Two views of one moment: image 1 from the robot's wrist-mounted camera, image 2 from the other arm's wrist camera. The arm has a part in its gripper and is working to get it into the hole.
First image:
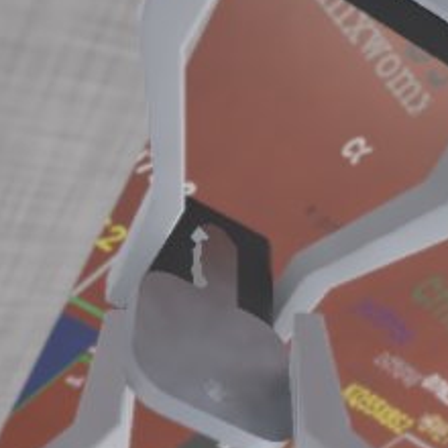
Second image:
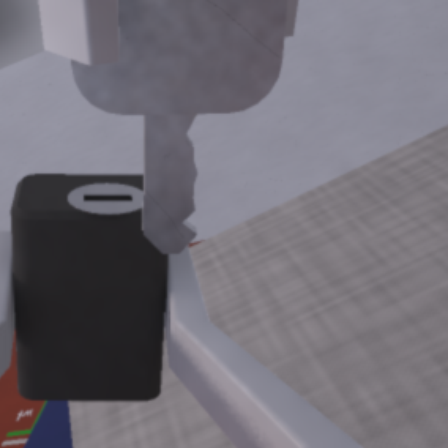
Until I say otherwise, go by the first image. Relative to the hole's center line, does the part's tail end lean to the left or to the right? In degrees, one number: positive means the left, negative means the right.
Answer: -1
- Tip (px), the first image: (213, 231)
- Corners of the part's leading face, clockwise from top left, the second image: (161, 246), (178, 246), (179, 253), (162, 253)
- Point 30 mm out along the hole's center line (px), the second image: (110, 20)
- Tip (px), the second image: (170, 250)
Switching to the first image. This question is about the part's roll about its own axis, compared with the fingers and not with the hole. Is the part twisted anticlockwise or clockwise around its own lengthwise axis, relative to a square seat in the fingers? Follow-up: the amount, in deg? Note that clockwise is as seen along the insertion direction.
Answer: 32° clockwise
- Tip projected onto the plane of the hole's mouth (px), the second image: (170, 259)
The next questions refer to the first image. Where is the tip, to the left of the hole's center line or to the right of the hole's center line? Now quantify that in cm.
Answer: 0.3 cm right
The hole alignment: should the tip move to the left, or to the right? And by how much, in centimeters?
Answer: 0.3 cm left
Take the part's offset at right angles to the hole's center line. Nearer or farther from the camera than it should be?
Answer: nearer
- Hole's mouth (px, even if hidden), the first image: (188, 338)
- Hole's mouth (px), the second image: (107, 198)
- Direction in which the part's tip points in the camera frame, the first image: [0.03, -0.63, 0.78]
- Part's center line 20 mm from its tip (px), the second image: (174, 115)
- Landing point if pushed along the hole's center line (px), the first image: (213, 226)
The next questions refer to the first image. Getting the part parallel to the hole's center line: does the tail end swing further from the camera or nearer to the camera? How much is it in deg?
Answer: 1° nearer
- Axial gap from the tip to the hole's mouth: 0.2 cm
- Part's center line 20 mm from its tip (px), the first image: (211, 302)
